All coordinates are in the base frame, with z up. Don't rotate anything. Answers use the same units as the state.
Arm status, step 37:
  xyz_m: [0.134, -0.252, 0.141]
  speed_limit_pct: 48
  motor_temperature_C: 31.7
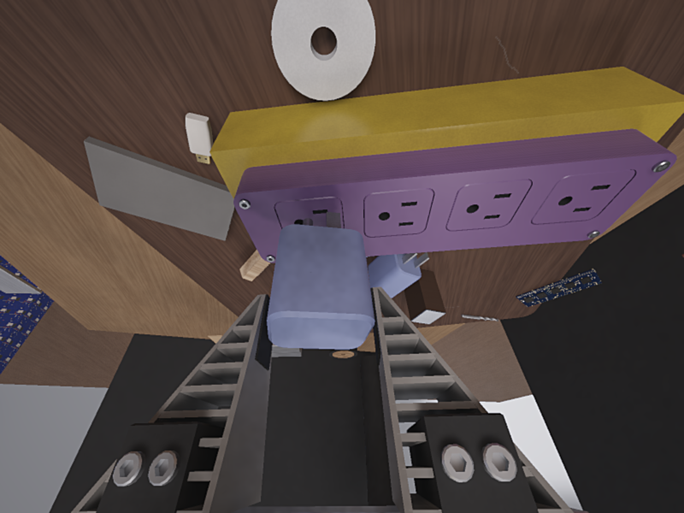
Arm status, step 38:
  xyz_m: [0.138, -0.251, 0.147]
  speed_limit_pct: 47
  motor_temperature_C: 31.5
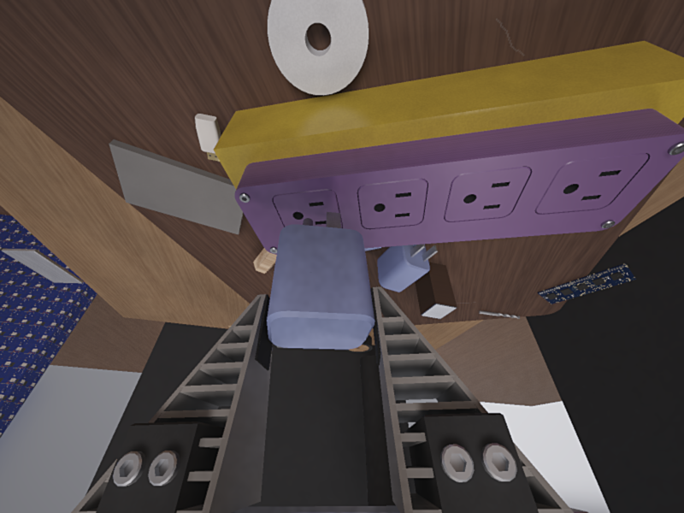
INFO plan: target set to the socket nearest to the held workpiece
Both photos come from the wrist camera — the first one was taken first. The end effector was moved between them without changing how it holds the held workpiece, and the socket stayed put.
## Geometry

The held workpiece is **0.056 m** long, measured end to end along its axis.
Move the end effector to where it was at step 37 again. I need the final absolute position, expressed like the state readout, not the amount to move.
[0.134, -0.252, 0.141]

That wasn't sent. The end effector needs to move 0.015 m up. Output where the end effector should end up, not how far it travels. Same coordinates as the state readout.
[0.138, -0.251, 0.162]
